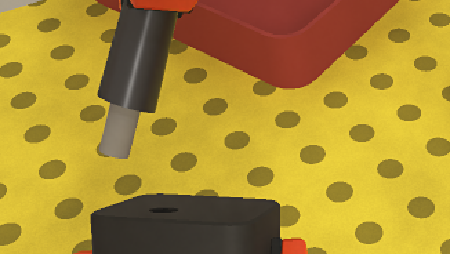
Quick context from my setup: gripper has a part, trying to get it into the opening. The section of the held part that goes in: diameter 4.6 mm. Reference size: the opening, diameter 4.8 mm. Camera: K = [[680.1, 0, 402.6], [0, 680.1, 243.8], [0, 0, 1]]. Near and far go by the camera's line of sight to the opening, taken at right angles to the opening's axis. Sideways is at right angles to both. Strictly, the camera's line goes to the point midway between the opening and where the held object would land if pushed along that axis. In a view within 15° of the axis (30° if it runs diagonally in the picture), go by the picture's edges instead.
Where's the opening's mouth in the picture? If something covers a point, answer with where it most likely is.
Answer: [164, 210]
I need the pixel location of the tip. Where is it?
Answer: [113, 154]
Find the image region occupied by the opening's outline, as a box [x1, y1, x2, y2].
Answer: [150, 207, 177, 212]
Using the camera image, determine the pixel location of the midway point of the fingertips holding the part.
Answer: [156, 13]
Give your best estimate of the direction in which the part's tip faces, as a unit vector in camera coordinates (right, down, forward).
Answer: [-0.34, 0.91, 0.23]
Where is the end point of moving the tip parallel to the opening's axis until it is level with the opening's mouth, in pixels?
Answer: [117, 220]
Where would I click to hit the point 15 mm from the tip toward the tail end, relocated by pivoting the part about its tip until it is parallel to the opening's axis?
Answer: [108, 58]
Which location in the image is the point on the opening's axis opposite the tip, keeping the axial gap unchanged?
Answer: [161, 149]
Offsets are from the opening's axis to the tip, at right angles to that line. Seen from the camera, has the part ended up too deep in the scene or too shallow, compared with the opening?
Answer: Too shallow
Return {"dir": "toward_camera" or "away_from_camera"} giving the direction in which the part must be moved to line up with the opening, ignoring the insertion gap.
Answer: {"dir": "away_from_camera"}
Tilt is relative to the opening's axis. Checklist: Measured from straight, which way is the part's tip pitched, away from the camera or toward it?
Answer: The tip is pitched 7° away from the camera.
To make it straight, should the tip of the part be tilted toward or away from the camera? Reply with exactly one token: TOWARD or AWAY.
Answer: TOWARD
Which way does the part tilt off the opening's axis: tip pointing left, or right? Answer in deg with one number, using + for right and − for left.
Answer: -16
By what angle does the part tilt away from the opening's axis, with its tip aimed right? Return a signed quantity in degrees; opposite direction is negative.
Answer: -16
